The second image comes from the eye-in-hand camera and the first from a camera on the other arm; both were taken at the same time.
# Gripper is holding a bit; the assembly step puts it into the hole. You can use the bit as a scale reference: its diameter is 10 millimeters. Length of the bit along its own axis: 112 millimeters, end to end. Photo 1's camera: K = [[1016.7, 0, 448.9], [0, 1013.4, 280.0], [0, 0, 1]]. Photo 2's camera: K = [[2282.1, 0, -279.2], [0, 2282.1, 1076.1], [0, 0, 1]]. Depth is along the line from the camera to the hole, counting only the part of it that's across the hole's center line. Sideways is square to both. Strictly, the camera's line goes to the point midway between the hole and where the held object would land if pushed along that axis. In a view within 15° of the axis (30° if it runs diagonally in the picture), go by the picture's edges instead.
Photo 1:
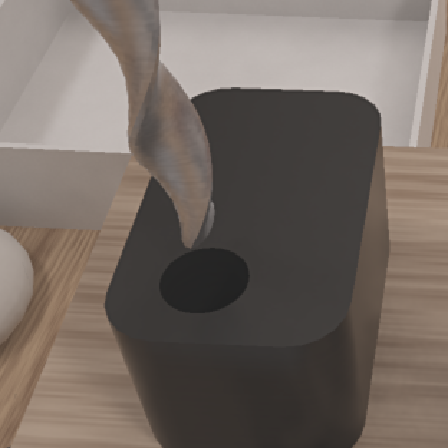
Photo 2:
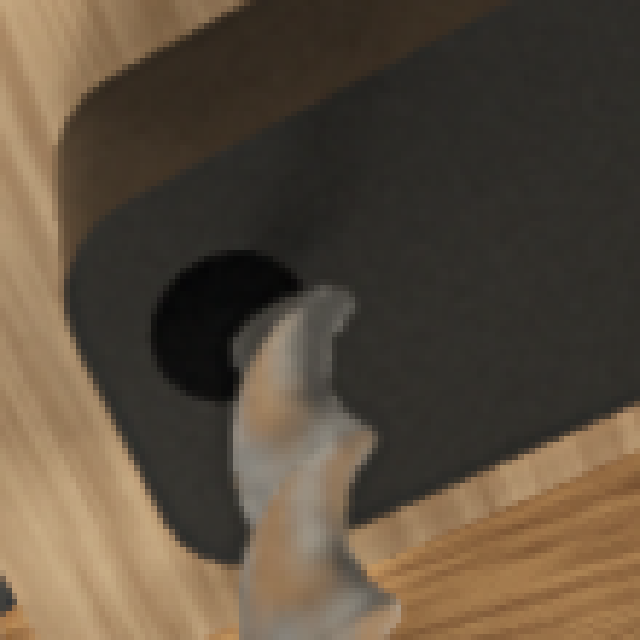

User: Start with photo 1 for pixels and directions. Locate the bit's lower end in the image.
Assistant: [198, 222]
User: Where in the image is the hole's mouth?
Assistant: [204, 279]
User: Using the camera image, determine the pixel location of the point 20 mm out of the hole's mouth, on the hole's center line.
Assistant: [176, 177]
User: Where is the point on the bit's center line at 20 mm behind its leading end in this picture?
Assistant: [158, 117]
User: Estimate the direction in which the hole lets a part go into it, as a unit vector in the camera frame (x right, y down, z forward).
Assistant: [0.01, 0.67, 0.74]
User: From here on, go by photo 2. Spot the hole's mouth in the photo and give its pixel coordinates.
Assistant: [229, 328]
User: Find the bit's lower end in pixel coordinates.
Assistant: [292, 325]
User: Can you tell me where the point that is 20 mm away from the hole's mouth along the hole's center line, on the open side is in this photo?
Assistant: [252, 436]
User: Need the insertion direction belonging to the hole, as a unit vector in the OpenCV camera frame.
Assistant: [0.08, -0.65, 0.75]
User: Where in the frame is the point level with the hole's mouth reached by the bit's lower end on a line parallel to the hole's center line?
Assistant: [283, 291]
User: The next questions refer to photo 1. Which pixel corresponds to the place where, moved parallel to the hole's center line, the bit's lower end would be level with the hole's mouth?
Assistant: [206, 254]
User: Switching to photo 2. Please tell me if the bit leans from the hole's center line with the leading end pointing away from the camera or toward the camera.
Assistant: away
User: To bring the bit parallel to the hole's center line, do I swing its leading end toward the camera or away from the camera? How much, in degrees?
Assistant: toward, 2.4°
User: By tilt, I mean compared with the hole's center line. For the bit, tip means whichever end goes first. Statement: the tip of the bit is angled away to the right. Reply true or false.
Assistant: true
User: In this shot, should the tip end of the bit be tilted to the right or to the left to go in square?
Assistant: It should be tilted to the left.
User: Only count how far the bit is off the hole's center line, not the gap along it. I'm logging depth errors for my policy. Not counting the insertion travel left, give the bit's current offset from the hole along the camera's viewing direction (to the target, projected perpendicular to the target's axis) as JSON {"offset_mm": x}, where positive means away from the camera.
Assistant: {"offset_mm": -2}
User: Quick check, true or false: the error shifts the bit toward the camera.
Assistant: True
